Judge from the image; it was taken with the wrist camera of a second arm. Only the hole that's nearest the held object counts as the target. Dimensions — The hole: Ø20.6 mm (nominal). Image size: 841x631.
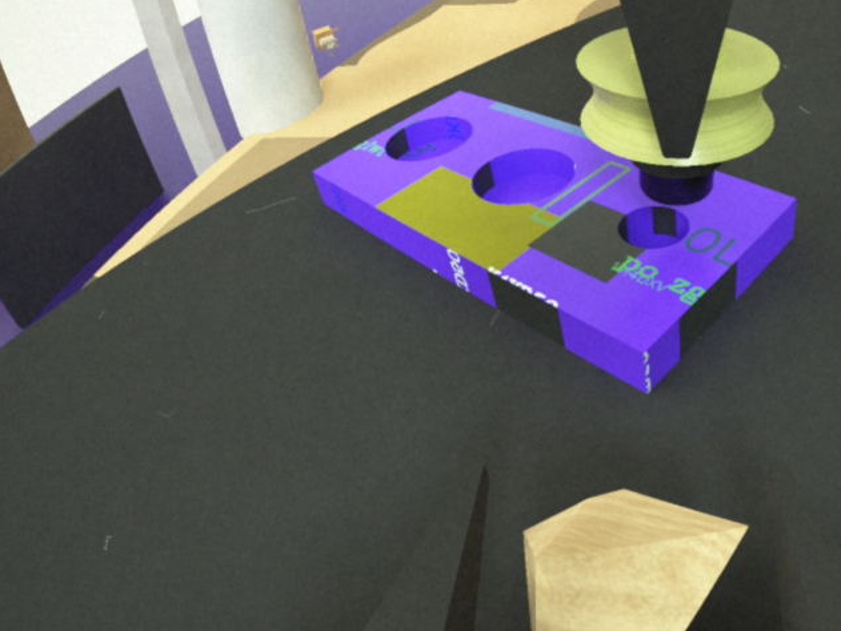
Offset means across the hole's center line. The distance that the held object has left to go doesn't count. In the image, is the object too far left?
No
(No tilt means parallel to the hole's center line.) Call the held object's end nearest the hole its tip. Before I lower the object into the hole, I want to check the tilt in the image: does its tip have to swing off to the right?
Yes
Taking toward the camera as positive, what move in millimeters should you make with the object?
-1.1 mm
